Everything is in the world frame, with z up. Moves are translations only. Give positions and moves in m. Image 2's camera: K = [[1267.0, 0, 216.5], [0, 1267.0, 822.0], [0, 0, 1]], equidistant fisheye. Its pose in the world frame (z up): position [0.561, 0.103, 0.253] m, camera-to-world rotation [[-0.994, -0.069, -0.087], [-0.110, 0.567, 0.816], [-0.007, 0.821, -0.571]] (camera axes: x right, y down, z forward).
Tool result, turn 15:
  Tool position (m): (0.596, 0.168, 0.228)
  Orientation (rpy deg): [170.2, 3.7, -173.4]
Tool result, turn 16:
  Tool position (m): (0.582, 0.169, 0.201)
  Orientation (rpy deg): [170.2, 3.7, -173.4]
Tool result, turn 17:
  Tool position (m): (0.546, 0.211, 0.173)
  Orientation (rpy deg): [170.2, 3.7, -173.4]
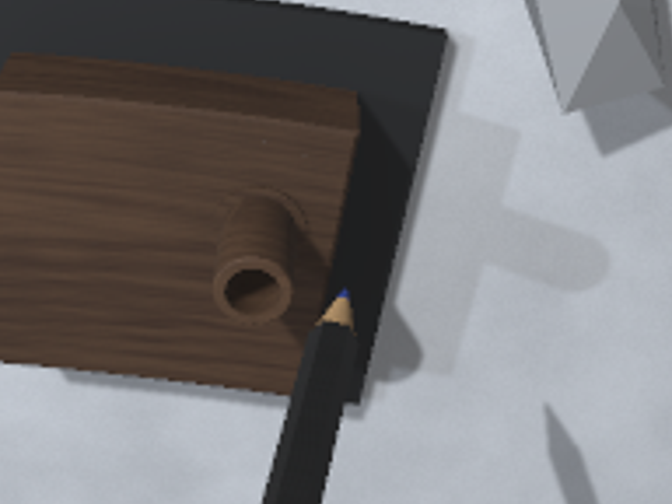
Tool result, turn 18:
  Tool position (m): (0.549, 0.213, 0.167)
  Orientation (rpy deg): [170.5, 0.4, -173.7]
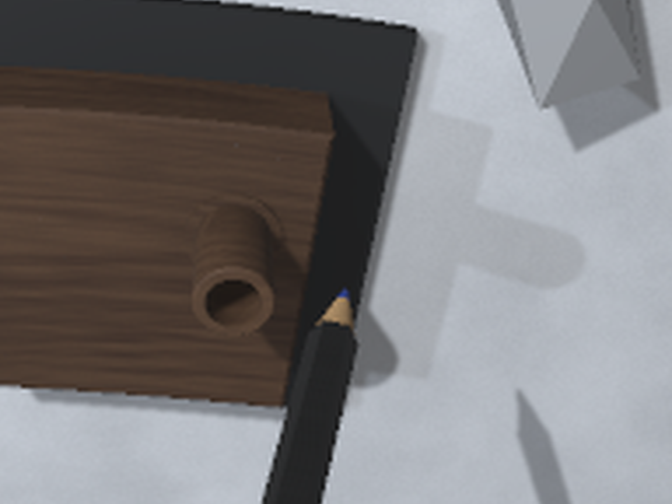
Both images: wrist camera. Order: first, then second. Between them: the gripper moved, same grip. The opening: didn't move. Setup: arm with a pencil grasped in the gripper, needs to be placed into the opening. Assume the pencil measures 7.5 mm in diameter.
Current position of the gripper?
(0.549, 0.213, 0.167)
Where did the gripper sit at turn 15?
(0.596, 0.168, 0.228)
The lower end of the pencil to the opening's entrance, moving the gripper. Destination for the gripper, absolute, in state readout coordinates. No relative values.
(0.564, 0.234, 0.140)
